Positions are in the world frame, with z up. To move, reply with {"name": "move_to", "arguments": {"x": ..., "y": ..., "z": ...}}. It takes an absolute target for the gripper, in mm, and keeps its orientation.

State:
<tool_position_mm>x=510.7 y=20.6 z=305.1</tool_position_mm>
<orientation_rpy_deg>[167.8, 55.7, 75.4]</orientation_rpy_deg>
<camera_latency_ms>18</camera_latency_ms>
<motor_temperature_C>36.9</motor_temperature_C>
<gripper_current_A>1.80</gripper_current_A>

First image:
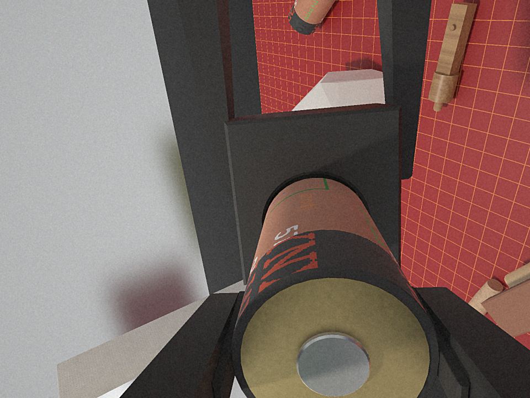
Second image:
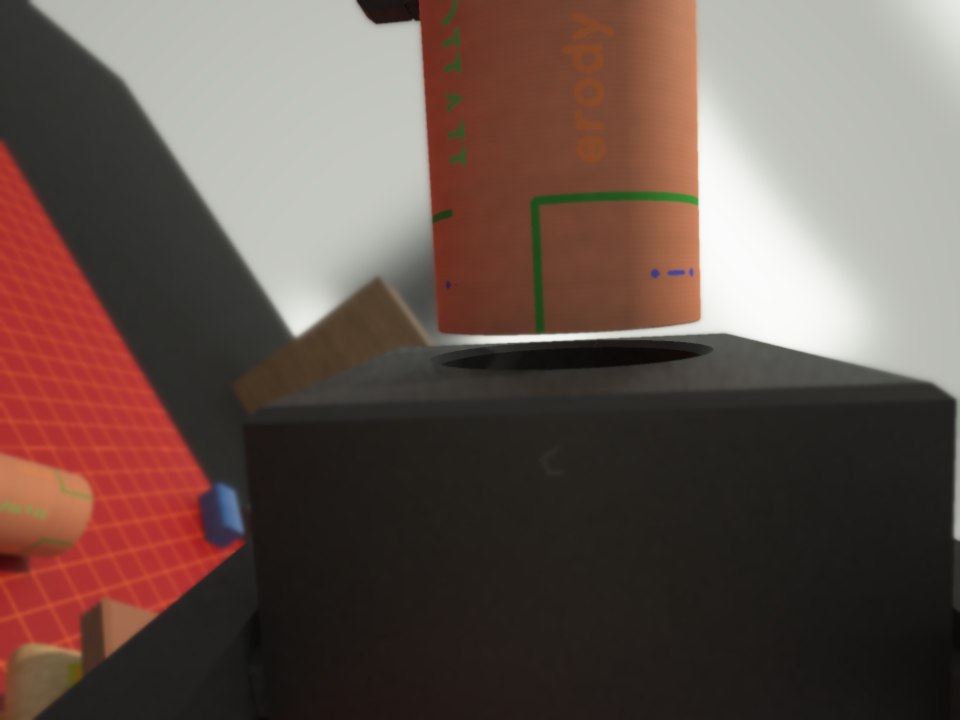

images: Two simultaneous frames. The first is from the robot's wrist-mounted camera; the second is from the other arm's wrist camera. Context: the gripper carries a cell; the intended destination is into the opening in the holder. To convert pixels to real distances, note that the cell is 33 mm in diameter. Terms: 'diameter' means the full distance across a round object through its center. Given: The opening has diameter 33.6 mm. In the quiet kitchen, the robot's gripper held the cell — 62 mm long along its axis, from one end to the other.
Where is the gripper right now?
x=510.7 y=20.6 z=305.1
